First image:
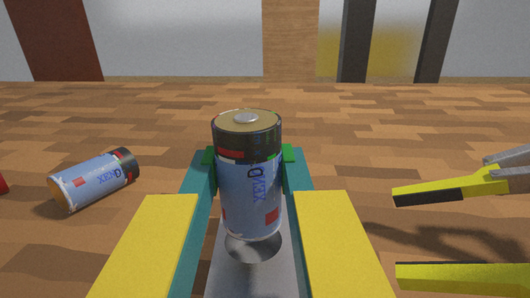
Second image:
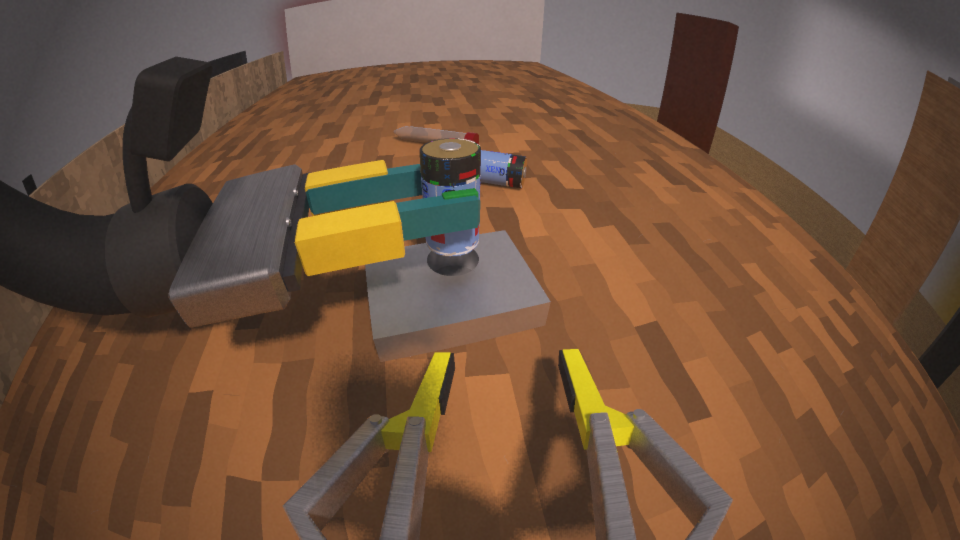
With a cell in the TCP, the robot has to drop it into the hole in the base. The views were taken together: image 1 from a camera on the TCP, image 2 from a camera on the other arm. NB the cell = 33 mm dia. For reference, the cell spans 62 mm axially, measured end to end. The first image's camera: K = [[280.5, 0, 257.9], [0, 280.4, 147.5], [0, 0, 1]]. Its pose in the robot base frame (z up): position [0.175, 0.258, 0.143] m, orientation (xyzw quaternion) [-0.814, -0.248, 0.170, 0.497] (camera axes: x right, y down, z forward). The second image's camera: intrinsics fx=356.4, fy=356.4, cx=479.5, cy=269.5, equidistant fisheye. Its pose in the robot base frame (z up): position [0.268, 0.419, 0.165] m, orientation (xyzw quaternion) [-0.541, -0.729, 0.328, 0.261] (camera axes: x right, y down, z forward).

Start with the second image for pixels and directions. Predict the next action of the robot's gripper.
It's lined up and straight, so slide it straight in.
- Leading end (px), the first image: (252, 220)
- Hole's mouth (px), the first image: (253, 239)
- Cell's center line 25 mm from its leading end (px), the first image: (250, 183)
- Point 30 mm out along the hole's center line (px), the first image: (251, 198)
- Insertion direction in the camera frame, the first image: [0.03, 0.89, 0.45]
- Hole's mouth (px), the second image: (452, 258)
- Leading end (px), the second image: (452, 240)
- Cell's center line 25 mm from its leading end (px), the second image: (451, 205)
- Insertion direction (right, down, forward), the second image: [-0.03, 0.76, 0.65]
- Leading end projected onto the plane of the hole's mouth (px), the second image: (452, 258)
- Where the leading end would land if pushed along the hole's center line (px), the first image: (253, 239)
